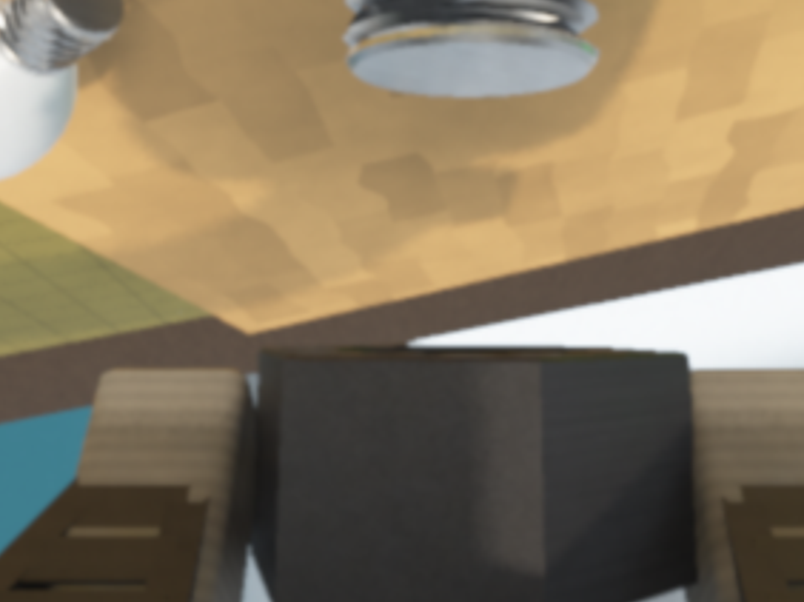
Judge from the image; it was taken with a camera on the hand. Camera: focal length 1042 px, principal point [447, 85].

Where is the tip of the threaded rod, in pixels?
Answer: [470, 72]
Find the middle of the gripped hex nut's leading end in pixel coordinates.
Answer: [463, 348]
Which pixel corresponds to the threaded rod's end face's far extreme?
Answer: [470, 96]
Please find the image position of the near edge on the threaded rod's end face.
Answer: [471, 42]
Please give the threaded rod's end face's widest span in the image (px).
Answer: 234 px
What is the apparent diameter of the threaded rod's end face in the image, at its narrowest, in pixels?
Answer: 54 px
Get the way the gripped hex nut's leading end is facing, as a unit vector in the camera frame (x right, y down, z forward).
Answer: [0.00, -0.98, 0.22]
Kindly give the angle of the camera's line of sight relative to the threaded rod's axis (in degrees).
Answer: 76.8°
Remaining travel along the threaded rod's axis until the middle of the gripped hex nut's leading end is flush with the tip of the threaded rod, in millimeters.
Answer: 17 mm
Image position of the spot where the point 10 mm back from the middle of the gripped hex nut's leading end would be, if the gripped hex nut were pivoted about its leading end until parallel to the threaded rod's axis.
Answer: [463, 508]
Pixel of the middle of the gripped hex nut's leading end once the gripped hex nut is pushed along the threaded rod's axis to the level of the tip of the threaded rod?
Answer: [462, 101]
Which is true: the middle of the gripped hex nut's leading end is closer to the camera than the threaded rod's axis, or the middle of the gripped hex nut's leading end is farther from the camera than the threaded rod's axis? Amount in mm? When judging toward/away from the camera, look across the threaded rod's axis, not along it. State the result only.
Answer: farther, 9 mm
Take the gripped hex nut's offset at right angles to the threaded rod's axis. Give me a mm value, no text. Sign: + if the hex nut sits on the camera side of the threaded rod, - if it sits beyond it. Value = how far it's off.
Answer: -9
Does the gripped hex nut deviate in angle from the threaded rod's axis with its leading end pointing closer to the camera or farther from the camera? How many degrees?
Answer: 0.0°
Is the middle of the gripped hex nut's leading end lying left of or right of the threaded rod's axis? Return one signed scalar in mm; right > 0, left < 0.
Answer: -1
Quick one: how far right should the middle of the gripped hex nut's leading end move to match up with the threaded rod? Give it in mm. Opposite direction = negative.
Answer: 1
